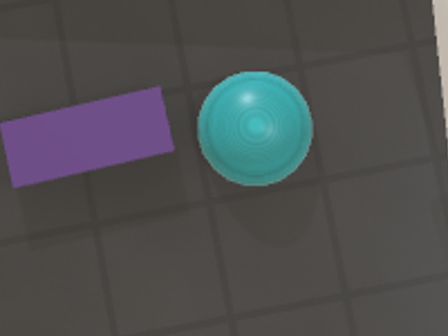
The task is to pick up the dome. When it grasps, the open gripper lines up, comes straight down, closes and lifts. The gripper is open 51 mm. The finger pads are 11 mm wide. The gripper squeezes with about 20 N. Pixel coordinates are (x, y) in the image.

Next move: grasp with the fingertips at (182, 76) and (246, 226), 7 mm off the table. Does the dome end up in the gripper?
No.
